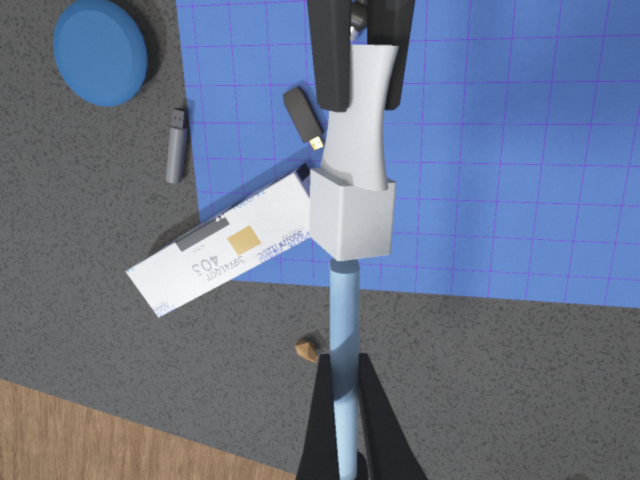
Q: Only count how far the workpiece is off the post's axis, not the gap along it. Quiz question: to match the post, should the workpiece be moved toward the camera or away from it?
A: Toward it
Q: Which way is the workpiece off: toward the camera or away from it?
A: Away from the camera, 1.5 mm.
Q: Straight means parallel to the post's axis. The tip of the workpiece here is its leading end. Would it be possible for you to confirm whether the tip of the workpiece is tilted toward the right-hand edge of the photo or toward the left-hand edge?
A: It is tilted toward the left-hand edge.
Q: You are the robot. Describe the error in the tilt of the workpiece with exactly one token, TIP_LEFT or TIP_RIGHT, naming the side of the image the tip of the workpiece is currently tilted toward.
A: TIP_LEFT
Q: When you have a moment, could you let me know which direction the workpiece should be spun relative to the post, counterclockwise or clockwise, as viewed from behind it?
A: Clockwise
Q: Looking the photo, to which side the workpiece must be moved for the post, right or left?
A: Left
